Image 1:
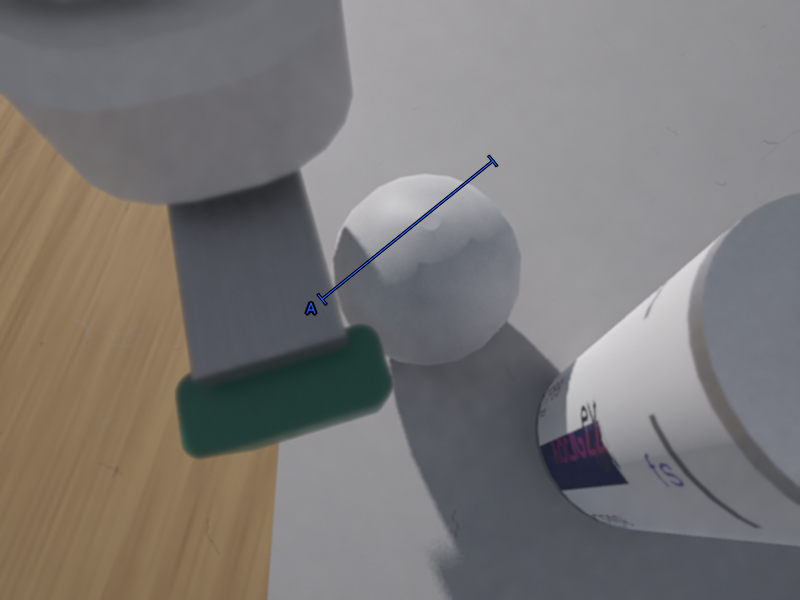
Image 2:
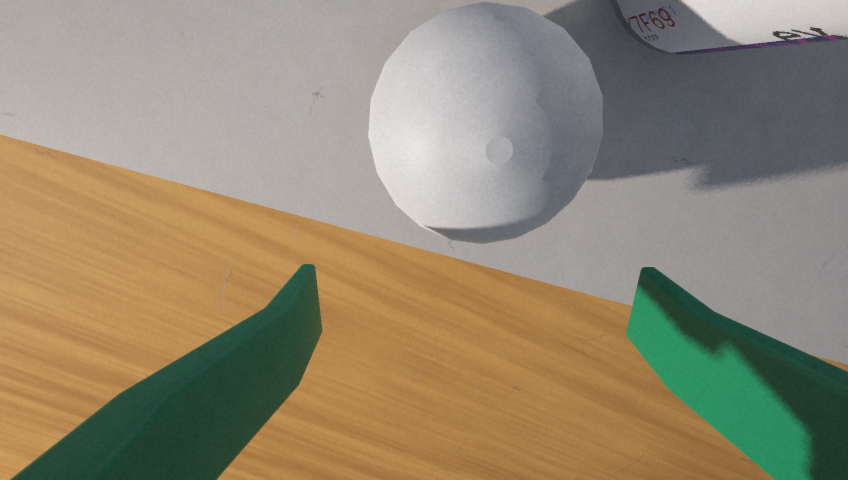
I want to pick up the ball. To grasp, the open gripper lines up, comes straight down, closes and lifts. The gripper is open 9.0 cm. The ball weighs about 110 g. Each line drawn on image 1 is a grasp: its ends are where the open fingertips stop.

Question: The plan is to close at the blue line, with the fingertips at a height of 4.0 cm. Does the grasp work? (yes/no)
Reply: yes
